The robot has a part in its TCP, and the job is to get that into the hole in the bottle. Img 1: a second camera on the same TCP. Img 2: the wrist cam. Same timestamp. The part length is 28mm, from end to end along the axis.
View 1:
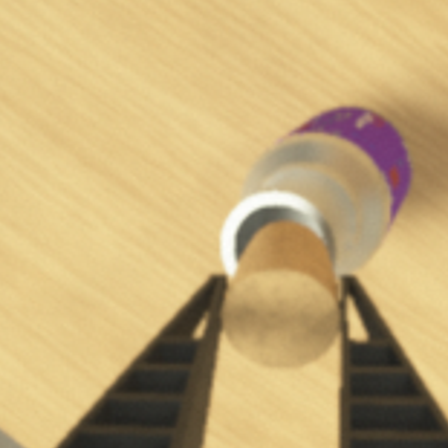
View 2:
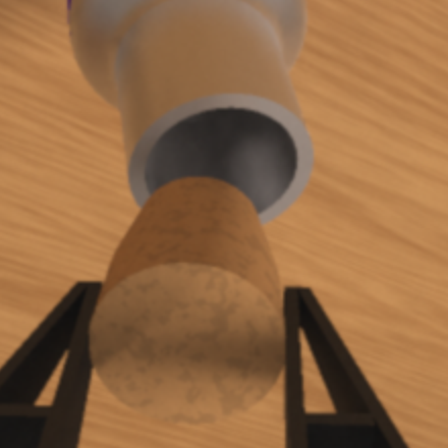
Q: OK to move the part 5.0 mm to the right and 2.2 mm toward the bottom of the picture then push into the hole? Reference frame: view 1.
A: Not yet. That move goes the wrong way. Swing the part's rear end 10 deg to the left and 12 deg toward the top of the picture, pivoting on its leading end. Shift the part 5.0 mm to the left and 2.2 mm toward the bottom of the picture. Then guide it straight in.
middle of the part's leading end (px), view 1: (287, 255)
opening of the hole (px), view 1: (278, 250)
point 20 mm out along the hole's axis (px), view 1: (256, 275)
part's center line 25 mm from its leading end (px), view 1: (281, 314)
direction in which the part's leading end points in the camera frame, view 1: [0.01, -0.56, 0.83]
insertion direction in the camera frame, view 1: [0.19, -0.36, 0.91]
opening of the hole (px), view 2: (221, 169)
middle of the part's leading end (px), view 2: (199, 231)
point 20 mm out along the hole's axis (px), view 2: (242, 260)
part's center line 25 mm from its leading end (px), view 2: (188, 334)
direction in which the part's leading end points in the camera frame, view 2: [0.03, -0.42, 0.91]
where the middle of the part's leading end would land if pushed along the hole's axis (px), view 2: (190, 183)
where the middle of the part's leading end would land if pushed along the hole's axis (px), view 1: (298, 242)
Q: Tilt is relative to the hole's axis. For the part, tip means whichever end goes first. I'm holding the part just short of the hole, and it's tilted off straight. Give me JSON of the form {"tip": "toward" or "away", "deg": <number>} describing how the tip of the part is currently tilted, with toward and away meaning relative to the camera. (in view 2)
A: {"tip": "away", "deg": 14}
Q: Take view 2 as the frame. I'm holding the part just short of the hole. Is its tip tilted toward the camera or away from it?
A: Away from the camera.
